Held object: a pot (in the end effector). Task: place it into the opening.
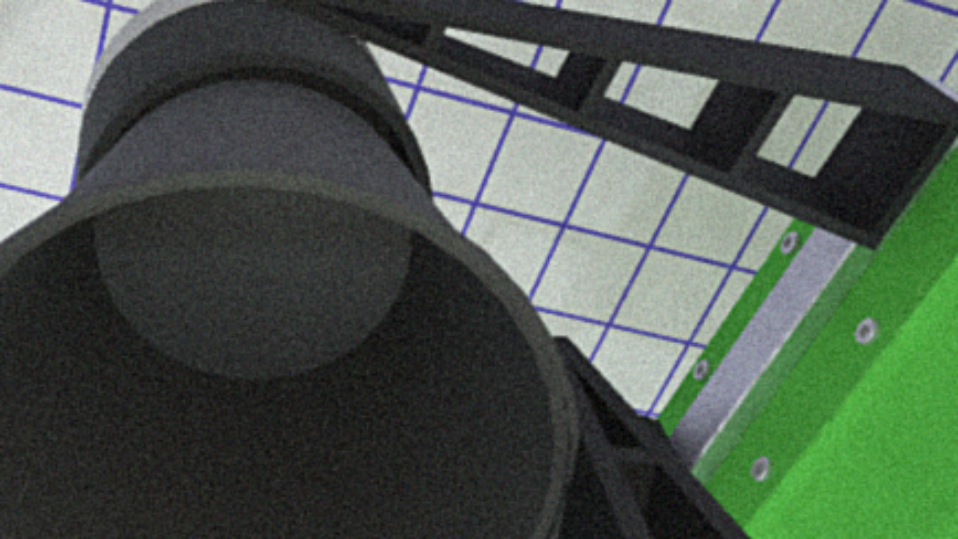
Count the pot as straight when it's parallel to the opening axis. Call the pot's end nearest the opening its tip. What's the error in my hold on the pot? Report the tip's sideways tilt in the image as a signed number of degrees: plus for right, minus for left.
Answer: 6°

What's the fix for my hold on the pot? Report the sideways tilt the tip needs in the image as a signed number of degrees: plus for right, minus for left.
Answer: -6°

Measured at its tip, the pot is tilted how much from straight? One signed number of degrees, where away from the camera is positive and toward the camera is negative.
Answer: +3°

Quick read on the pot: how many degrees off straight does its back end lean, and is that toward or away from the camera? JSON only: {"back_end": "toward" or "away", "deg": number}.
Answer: {"back_end": "toward", "deg": 3}

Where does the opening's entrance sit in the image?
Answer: (255, 230)

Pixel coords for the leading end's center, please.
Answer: (253, 242)

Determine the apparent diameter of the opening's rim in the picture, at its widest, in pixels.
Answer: 335

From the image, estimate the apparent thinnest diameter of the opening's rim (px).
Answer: 300

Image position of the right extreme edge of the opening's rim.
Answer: (420, 198)

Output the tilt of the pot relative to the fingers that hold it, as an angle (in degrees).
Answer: 0

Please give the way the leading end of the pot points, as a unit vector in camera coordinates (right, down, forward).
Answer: [0.00, -0.55, 0.83]

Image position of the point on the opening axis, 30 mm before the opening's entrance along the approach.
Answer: (275, 326)

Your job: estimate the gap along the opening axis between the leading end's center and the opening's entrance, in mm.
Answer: 4.0

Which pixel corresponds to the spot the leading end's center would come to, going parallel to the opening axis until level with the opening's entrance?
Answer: (251, 230)

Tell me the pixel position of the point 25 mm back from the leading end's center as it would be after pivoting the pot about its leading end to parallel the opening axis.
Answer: (269, 322)

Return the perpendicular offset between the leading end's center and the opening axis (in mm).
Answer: 0.8
